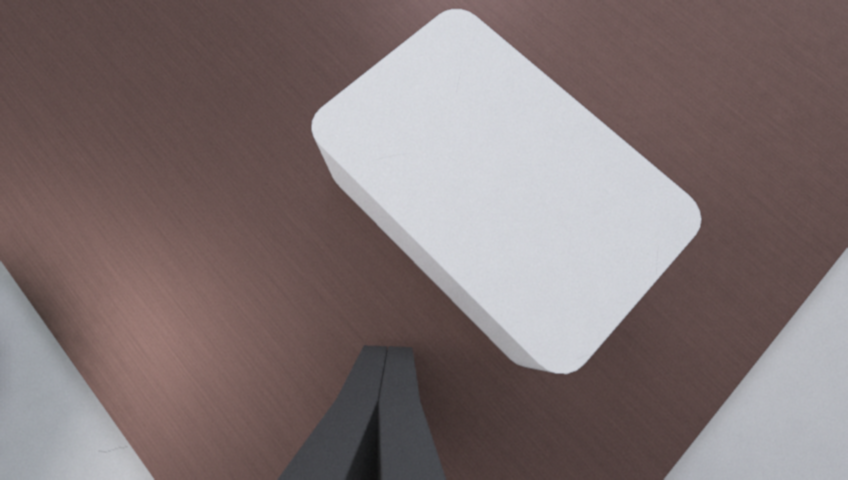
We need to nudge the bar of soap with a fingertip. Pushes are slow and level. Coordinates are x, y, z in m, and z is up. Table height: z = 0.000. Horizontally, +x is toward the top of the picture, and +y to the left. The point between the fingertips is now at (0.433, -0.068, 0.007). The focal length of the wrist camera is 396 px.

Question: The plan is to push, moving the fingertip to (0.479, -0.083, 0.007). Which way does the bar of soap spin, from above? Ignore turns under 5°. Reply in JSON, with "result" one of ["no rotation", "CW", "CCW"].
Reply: {"result": "CW"}
